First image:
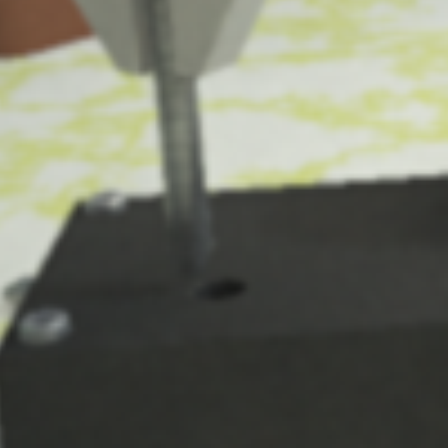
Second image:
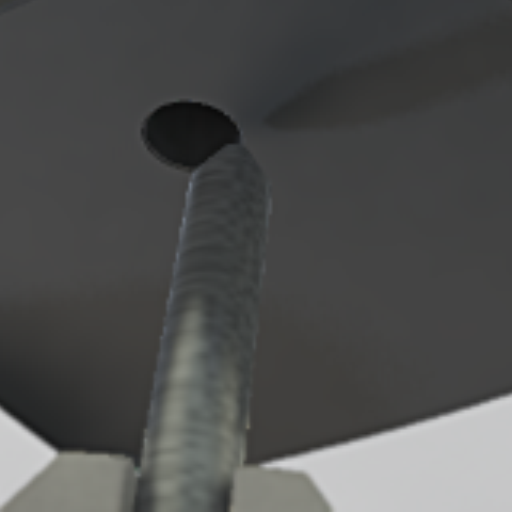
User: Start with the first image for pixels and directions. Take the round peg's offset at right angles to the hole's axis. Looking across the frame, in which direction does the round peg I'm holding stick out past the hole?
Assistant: To the left.

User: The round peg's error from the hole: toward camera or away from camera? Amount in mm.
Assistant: Away from camera, 1.5 mm.

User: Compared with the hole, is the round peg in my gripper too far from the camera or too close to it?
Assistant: It's too far from the camera.

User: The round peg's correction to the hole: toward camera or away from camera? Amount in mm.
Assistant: Toward camera, 1.5 mm.
